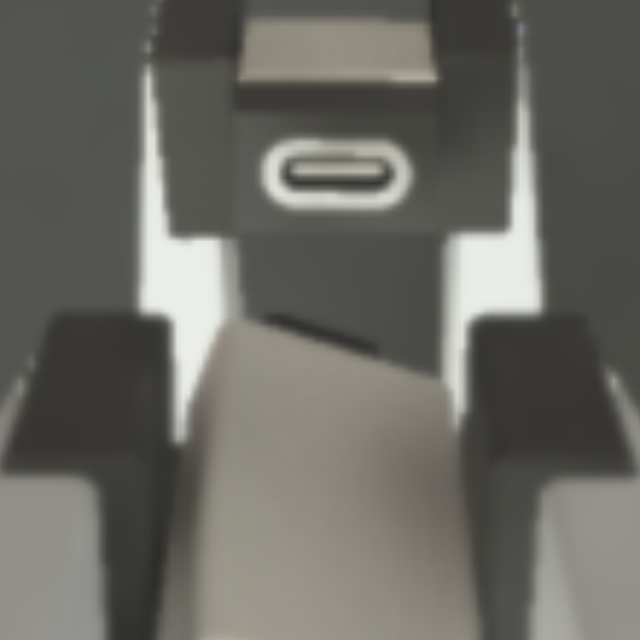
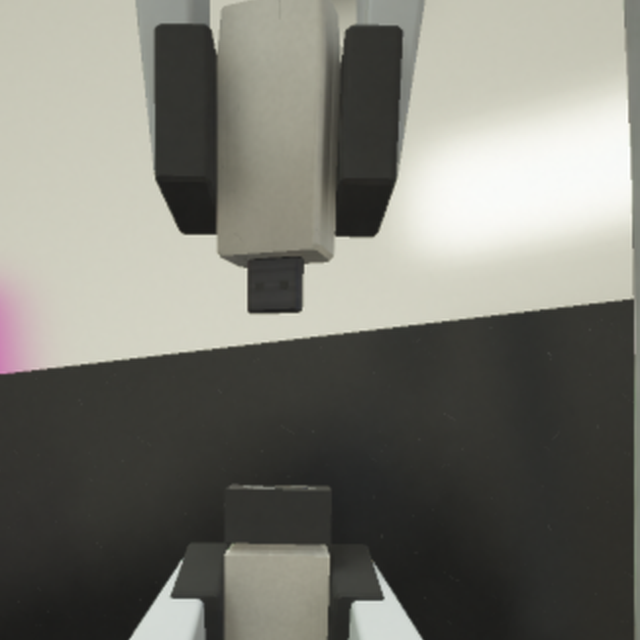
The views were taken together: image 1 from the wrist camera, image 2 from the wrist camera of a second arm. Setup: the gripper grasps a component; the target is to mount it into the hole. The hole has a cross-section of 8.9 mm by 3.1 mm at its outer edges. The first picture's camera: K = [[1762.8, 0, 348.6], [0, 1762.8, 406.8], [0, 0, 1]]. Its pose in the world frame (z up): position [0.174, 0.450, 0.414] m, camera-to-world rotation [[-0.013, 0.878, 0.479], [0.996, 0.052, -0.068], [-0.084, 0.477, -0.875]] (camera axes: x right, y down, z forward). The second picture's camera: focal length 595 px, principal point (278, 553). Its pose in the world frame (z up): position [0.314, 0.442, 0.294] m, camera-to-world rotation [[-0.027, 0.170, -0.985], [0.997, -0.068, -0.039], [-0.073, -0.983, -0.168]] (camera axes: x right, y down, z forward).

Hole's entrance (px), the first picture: (336, 174)
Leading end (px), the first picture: (320, 341)
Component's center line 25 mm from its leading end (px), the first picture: (318, 586)
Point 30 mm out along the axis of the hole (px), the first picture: (336, 353)
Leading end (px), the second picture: (274, 312)
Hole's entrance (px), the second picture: (279, 487)
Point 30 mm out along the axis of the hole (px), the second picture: (282, 278)
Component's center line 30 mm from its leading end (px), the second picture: (279, 67)
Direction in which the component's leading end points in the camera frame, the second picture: [-0.02, 0.97, 0.24]
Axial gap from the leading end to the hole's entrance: 25.0 mm
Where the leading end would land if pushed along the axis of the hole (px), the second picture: (272, 488)
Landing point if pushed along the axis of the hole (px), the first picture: (322, 195)

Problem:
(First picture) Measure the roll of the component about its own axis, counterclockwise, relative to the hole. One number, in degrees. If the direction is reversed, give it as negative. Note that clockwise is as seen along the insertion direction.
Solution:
-20

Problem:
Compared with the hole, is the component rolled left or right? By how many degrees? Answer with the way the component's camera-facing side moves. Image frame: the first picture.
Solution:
Right, 20°

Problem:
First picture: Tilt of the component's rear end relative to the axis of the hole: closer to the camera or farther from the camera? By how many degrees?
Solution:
Farther, 4°

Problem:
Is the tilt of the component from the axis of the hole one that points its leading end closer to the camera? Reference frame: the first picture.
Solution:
Yes

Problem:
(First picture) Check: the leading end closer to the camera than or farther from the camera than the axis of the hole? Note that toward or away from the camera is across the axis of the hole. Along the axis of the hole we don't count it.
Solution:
Farther

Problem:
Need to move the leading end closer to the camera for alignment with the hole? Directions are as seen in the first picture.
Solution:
Yes

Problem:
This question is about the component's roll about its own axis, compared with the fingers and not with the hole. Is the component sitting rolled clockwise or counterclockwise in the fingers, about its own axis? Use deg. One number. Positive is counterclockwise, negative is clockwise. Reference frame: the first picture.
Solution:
-20

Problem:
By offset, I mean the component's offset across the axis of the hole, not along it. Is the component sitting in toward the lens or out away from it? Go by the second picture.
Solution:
in

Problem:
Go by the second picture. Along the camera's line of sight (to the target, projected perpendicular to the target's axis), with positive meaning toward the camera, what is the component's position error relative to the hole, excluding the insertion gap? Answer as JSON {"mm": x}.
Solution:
{"mm": 1.7}
